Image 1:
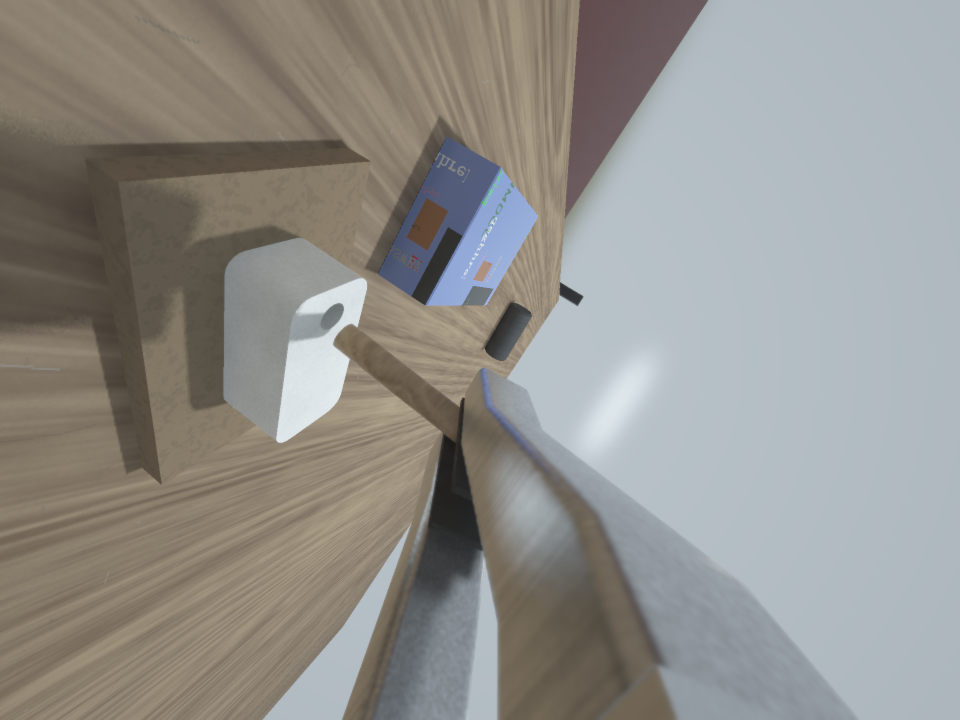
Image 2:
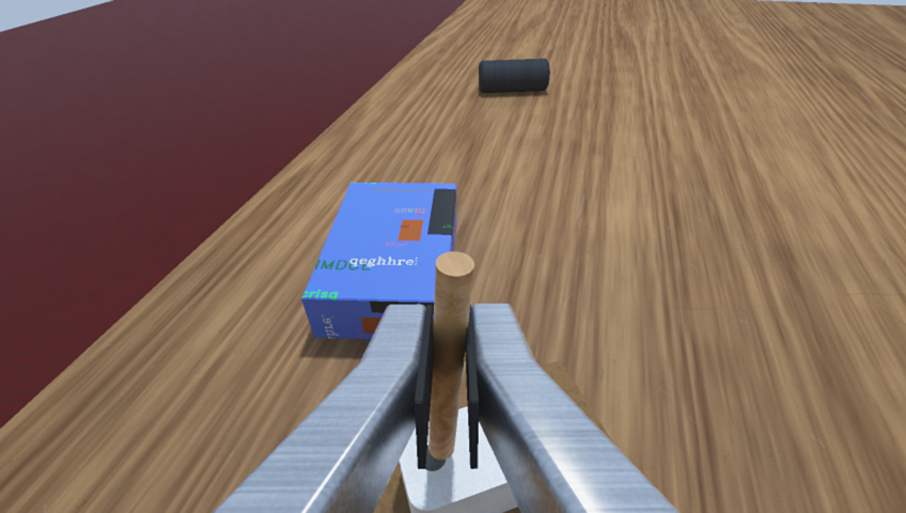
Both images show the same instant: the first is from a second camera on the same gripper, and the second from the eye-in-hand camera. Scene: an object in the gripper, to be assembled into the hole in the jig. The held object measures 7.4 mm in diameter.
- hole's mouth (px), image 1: (332, 316)
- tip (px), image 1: (344, 335)
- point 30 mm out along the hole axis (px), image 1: (428, 383)
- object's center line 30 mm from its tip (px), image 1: (436, 408)
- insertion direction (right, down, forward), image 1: [-0.82, -0.55, 0.18]
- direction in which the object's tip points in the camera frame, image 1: [-0.79, -0.60, 0.12]
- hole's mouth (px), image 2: (432, 457)
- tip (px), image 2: (441, 447)
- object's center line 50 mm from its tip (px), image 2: (450, 323)
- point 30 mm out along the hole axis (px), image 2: (426, 398)
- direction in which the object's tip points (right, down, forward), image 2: [-0.05, 0.78, 0.62]
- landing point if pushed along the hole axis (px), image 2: (442, 455)
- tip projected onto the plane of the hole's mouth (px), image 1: (329, 325)
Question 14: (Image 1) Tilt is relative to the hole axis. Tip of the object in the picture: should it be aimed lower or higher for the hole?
lower
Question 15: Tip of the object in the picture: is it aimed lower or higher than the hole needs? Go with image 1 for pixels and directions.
higher
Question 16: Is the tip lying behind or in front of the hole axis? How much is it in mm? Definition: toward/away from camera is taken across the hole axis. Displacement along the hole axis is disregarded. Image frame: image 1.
behind, 2 mm
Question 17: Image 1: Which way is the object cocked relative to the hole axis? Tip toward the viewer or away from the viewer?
toward
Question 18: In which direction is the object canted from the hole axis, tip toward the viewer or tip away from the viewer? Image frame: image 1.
toward
